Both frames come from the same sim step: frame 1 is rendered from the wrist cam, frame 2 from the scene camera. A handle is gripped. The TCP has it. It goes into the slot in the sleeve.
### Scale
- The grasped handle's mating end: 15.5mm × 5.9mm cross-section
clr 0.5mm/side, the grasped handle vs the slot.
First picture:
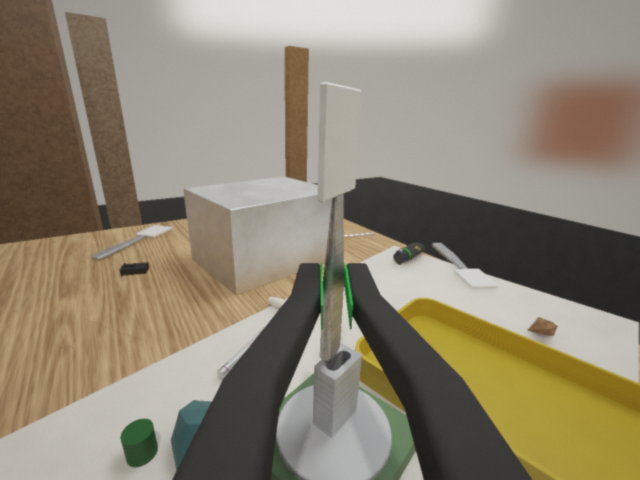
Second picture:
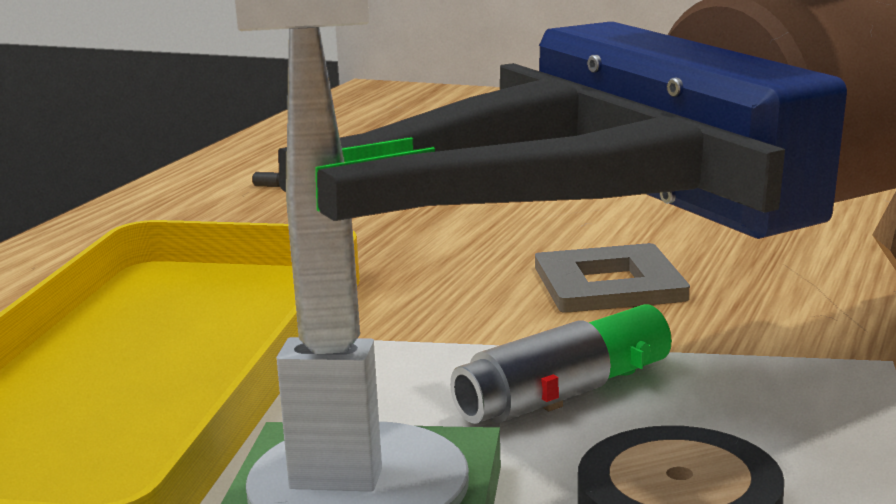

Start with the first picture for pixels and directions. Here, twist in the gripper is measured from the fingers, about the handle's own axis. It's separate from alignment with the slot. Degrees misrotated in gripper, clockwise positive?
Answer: +29°

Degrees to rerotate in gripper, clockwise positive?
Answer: -29°

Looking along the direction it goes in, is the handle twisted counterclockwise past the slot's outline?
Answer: Yes.

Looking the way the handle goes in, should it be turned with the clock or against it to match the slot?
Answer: With it

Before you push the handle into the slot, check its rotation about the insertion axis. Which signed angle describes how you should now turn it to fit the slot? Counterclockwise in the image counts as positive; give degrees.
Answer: -11°

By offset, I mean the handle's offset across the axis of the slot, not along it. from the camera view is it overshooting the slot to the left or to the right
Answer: to the left

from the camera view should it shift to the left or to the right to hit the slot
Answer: to the right
